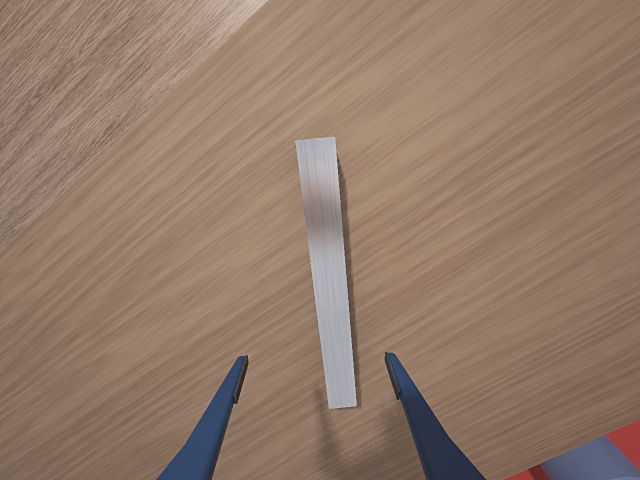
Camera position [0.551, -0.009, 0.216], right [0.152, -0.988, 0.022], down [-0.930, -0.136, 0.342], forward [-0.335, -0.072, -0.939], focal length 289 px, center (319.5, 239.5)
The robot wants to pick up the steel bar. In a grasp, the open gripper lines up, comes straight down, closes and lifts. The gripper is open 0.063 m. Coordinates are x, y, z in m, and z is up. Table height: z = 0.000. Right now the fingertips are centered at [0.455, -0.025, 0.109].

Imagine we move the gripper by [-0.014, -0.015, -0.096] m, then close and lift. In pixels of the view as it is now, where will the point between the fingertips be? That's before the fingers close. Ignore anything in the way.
[331, 285]

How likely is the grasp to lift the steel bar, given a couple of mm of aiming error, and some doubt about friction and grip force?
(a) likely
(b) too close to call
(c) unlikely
a
